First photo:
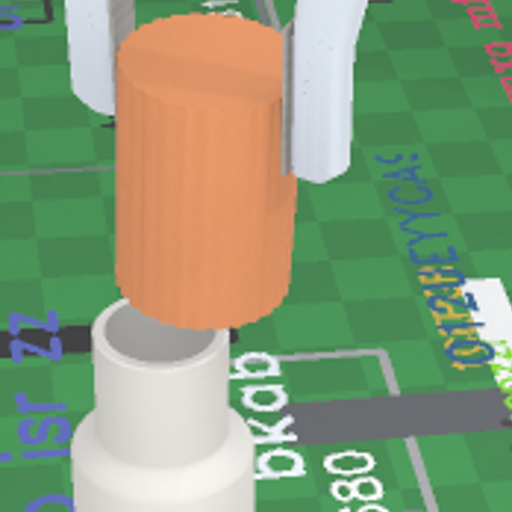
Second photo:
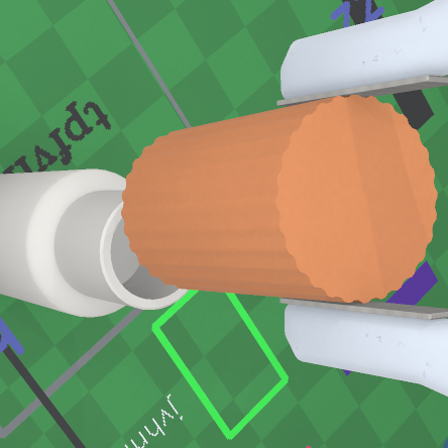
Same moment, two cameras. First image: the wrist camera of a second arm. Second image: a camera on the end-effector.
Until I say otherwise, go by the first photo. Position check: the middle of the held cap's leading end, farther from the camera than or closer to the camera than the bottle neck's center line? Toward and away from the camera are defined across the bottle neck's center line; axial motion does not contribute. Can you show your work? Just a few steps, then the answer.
The first photo: leading end at (202, 277), bottle neck at (160, 329)
The second photo: leading end at (190, 209), bottle neck at (154, 250)
Let g be the gap along the axis, d the offset away from the first photo's camera, and s the offset to the right in the first photo
s ≈ 5.7 mm
In the first photo it looks 6.7 mm out along the axis: 0.82 g + 0.58 d - 0.01 s = 6.7
In the second photo it looks 4.4 mm out along the axis: 0.52 g - 0.67 d - 0.53 s = 4.4
Solving: g = 10.4 mm, d = -3.0 mm
Answer: closer
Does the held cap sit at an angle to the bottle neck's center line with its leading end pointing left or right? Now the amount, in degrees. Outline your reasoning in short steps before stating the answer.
Leading end at (202, 277)
30 mm back along its center line: (211, 73)
If it were straight, that would be at (201, 68)
The difference has a component of 9.7 px right
At about 8.29 px/mm, that's 9.7 / 8.29 = 1.2 mm
Its back end leans asin(1.2 / 30) = 2° that way, so its leading end points left
Answer: left, 2°
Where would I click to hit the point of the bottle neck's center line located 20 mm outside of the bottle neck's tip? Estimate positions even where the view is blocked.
(157, 201)
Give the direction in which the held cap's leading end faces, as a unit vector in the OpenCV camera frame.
[-0.09, 0.72, 0.68]
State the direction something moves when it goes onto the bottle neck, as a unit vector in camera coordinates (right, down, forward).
[-0.05, 0.75, 0.66]
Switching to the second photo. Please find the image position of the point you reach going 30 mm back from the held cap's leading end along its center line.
(348, 199)
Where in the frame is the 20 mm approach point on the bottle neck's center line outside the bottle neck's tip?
(233, 259)
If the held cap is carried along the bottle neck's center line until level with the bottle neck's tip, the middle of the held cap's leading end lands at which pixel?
(152, 208)
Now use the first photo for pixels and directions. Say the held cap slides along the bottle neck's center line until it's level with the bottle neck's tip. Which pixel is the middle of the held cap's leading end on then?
(203, 342)
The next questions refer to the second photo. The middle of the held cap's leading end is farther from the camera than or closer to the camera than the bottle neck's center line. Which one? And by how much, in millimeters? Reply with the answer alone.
closer, 0.9 mm
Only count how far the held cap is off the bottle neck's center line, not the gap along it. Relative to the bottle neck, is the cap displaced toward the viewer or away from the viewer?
Toward the viewer
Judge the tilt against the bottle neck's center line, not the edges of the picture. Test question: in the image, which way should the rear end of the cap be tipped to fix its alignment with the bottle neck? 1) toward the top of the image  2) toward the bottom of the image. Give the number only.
2
